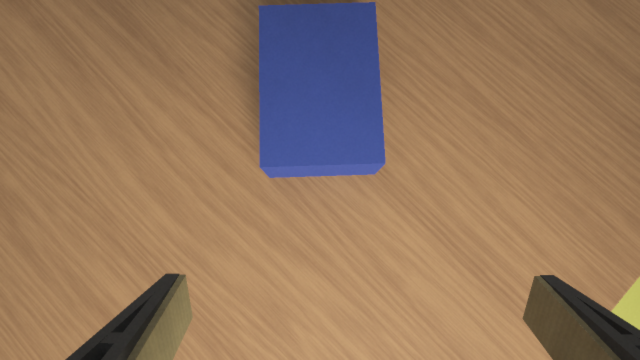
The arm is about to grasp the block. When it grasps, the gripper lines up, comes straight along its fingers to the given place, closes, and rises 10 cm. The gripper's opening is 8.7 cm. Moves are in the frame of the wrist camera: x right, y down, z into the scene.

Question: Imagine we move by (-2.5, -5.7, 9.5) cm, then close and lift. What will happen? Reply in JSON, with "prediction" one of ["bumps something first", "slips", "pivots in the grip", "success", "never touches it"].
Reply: {"prediction": "bumps something first"}

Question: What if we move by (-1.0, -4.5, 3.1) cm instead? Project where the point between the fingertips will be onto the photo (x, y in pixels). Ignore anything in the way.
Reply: (319, 136)

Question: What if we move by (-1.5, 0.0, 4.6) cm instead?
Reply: (306, 256)

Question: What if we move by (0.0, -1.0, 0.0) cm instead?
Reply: (358, 256)

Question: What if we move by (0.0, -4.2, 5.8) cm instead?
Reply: (343, 151)

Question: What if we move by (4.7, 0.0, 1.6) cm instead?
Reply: (508, 278)

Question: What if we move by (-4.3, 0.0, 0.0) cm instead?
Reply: (192, 296)
